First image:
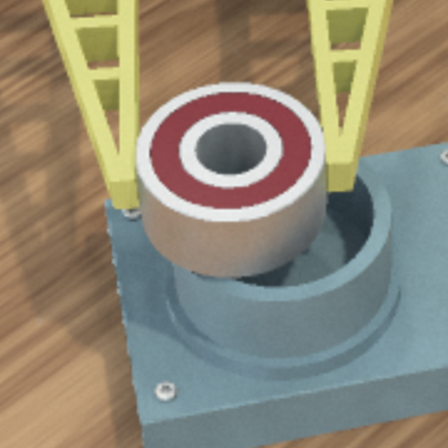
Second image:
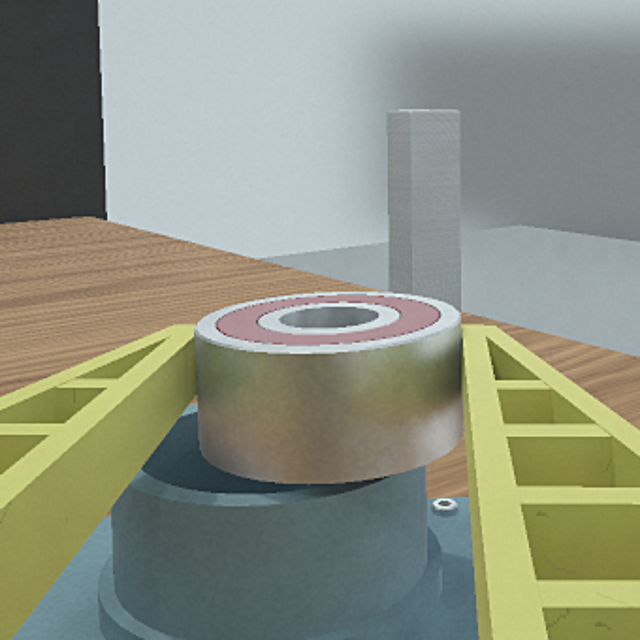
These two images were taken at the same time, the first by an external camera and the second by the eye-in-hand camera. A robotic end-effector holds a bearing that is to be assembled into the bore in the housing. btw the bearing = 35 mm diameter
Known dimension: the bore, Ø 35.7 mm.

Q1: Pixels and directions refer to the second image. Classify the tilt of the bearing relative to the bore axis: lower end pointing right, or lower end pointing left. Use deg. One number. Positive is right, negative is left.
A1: 1
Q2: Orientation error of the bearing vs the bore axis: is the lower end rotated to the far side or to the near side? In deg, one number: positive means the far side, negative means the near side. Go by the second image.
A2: -1
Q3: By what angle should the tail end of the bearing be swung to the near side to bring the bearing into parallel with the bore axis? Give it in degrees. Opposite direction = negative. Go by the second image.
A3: 1
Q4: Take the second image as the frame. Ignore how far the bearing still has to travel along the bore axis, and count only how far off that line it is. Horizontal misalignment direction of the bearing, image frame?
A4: right
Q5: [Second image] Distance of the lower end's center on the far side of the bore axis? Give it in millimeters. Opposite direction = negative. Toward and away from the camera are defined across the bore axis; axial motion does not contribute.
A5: -3.0
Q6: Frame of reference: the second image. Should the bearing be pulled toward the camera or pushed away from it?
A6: pushed
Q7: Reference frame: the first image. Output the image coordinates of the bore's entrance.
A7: (280, 214)
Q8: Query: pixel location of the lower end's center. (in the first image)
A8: (234, 205)
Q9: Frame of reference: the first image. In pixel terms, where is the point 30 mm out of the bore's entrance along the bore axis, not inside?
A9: (274, 102)
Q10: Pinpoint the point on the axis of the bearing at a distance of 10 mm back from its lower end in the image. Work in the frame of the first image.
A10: (232, 169)
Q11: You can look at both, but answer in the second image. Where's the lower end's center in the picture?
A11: (333, 432)
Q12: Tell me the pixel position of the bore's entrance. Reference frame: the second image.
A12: (271, 439)
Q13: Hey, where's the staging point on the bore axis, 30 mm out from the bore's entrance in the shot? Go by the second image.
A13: (266, 221)
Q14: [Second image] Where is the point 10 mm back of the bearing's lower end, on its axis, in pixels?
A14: (330, 359)
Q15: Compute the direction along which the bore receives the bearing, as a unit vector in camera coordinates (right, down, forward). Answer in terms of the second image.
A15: [0.01, 1.00, 0.09]
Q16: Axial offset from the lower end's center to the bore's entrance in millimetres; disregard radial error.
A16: 1.6 mm
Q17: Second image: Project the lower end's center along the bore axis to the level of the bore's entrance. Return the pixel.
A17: (333, 443)
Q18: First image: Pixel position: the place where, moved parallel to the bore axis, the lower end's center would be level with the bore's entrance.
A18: (234, 211)
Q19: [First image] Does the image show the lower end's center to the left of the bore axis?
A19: yes
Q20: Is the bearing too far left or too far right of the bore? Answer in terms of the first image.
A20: left
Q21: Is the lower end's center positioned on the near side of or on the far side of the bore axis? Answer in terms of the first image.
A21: far side
